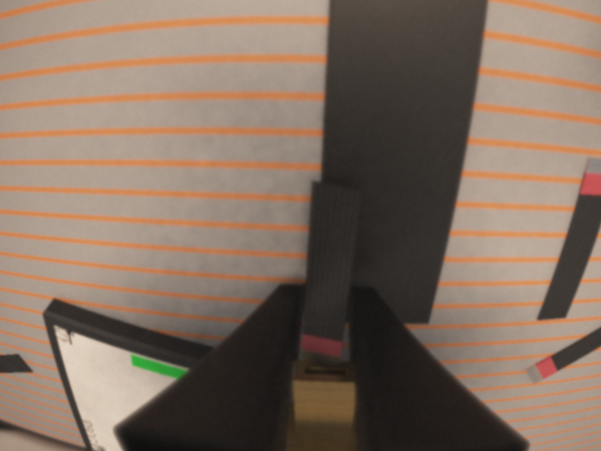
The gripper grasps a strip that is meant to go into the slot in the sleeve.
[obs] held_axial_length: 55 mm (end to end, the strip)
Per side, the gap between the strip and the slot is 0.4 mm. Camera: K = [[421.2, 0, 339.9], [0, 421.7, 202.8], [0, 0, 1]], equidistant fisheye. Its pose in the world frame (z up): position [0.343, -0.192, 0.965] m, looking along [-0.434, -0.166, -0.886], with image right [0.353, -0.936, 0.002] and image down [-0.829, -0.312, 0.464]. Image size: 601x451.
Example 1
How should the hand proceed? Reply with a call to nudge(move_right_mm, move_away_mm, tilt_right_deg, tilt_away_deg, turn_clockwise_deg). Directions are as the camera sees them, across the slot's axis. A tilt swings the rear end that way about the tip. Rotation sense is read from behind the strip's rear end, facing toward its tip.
nudge(1.6, -2.6, -2, 0, -10)

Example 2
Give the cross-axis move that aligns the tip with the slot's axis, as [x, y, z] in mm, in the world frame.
[0.5, -1.5, 2.6]

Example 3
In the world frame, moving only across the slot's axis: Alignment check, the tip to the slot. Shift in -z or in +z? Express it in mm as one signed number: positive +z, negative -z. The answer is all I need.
2.6

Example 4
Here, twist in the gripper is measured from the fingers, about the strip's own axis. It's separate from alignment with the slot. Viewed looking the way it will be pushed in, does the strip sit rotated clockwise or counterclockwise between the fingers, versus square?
clockwise

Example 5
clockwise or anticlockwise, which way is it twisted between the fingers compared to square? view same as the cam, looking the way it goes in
clockwise

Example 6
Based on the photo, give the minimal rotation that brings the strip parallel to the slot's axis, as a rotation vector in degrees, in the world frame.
[0, 0, 2]

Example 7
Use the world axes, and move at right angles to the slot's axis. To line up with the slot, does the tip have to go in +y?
no

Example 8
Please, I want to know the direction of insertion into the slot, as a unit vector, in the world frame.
[-0.95, -0.31, 0.00]
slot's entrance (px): (325, 371)
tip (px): (320, 361)
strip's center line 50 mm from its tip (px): (335, 204)
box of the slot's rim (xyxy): [304, 367, 346, 374]
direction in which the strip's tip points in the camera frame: [-0.09, 0.88, 0.46]
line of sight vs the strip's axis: 40.8 degrees
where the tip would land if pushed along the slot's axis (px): (320, 364)
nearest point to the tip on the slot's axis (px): (325, 368)
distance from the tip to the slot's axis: 3.1 mm
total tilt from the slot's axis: 2.4 degrees
